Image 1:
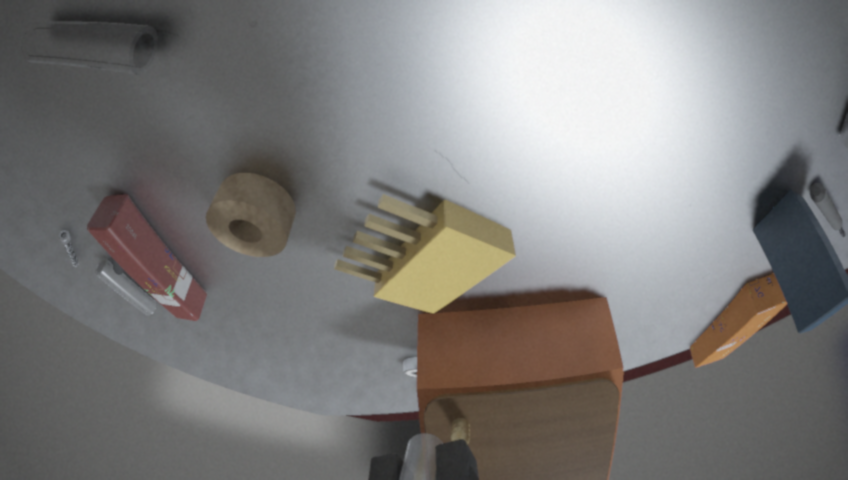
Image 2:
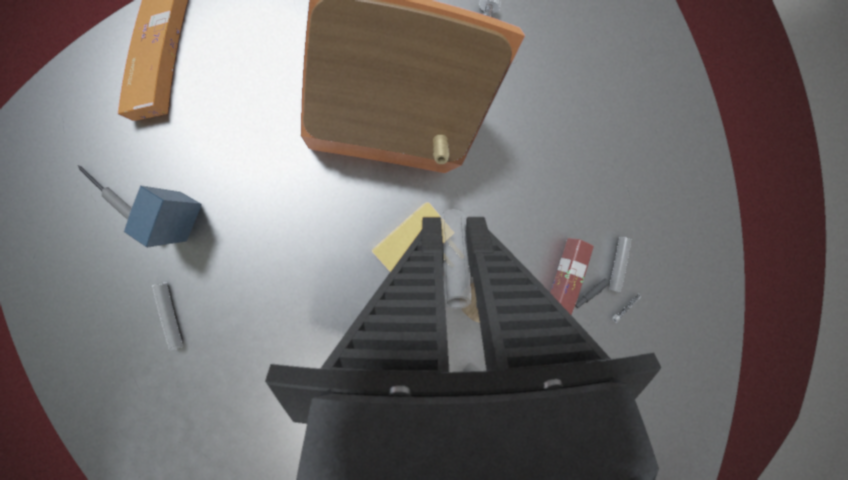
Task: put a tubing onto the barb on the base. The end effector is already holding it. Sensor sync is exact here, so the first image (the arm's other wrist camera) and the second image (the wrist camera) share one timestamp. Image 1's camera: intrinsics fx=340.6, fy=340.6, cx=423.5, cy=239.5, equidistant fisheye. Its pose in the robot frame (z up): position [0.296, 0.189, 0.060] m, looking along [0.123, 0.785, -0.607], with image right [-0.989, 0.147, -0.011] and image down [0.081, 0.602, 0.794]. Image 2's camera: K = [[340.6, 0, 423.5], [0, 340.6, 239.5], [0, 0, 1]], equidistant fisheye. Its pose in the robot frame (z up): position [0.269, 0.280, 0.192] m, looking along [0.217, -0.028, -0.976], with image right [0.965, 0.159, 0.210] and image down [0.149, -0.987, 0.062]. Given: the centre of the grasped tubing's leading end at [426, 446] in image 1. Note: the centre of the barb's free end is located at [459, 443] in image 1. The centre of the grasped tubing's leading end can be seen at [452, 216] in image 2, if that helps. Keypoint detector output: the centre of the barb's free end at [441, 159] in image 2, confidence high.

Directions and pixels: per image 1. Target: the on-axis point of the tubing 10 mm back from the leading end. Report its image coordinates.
[422, 469]
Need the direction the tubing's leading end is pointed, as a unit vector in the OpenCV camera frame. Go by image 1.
[0.10, -0.05, 0.99]
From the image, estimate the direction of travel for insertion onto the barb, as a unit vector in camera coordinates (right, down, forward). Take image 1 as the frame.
[0.12, 0.00, 0.99]
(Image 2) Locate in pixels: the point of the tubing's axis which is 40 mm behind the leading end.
[457, 302]
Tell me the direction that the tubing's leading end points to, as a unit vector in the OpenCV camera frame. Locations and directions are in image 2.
[0.01, -0.79, 0.61]
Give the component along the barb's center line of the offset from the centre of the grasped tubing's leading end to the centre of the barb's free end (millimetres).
19.7 mm
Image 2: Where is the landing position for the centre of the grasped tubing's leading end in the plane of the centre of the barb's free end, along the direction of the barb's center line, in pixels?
[450, 182]
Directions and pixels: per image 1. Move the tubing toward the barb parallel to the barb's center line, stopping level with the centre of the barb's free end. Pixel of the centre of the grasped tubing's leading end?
[433, 414]
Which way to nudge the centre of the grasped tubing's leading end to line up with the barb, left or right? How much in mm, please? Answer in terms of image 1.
Right, 10.1 mm
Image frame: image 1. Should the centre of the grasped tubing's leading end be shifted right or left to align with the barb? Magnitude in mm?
Right, 10.1 mm
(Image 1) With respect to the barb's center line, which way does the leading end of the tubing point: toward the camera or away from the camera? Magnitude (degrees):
Toward, 3 deg
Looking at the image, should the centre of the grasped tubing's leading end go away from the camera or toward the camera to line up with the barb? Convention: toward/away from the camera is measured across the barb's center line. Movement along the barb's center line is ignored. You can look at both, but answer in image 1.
Away
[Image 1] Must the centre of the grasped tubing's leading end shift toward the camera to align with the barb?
No
